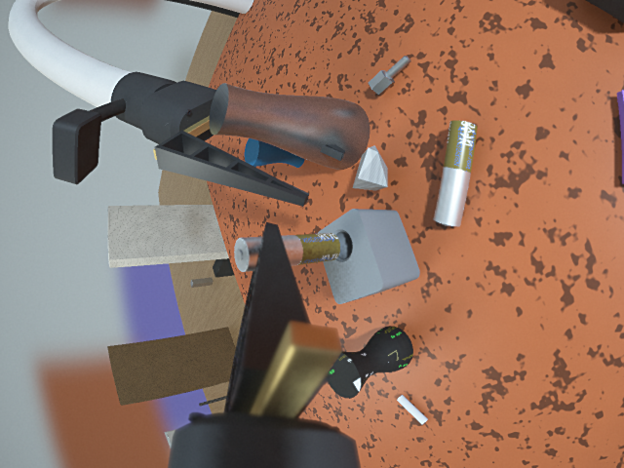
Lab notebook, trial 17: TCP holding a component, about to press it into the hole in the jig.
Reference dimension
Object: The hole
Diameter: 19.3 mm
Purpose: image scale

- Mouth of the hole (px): (340, 245)
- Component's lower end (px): (331, 246)
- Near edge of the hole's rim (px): (350, 244)
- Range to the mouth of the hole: 19.5 cm
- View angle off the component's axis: 47°
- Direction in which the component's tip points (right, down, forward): [0.78, -0.04, 0.63]
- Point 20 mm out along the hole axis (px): (318, 247)
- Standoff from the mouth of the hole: 9 mm
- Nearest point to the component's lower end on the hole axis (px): (331, 246)
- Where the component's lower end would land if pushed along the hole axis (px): (340, 245)
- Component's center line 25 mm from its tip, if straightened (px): (300, 249)

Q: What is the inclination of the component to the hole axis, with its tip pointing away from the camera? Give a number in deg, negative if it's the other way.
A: 0

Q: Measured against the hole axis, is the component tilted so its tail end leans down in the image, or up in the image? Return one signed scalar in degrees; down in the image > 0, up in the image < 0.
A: 0
